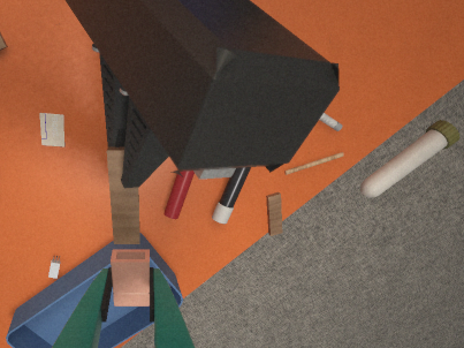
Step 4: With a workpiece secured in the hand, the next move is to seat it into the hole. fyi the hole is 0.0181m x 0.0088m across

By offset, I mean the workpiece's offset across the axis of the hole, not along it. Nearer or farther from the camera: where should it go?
nearer

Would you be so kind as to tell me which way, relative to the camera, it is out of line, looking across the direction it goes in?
Away from the camera

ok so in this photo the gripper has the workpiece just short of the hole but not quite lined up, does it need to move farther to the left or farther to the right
farther to the right

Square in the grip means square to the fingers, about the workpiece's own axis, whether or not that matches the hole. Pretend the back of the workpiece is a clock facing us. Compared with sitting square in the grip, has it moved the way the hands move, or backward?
It has moved the way the hands move, 24°.

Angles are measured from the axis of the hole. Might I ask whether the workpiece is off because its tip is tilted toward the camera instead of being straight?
No
